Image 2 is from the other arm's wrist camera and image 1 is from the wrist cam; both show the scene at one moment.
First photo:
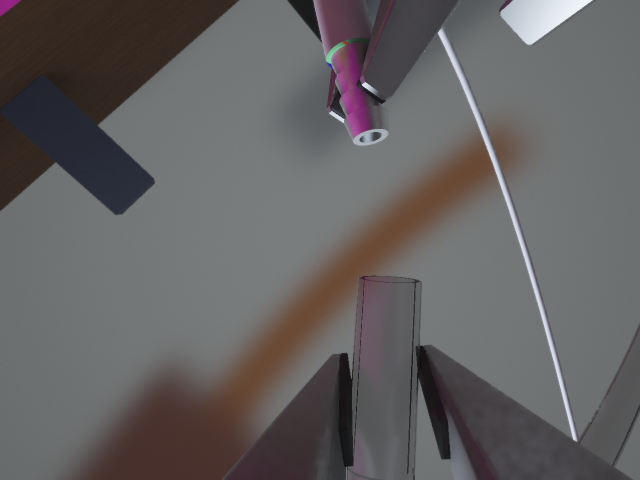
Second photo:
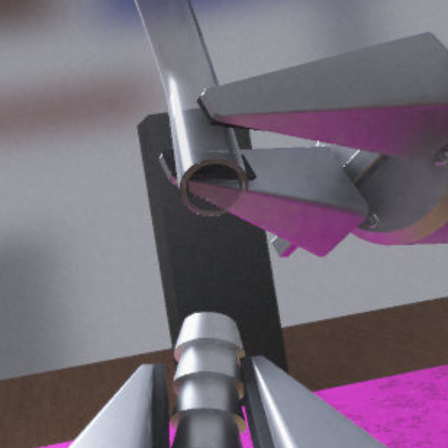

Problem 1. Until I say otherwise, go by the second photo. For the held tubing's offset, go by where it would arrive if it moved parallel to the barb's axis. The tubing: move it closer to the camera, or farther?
Closer
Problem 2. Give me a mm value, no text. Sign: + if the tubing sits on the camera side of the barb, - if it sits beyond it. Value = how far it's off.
-4.7
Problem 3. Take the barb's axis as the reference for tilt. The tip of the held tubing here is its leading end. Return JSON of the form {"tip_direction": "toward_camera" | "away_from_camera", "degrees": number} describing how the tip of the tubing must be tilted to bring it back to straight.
{"tip_direction": "away_from_camera", "degrees": 14}
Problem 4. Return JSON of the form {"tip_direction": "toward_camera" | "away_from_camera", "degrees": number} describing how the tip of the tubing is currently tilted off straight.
{"tip_direction": "toward_camera", "degrees": 14}
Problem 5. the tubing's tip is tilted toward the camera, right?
yes
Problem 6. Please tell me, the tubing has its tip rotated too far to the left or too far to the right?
Too far to the right.
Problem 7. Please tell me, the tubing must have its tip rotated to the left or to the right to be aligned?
To the left.
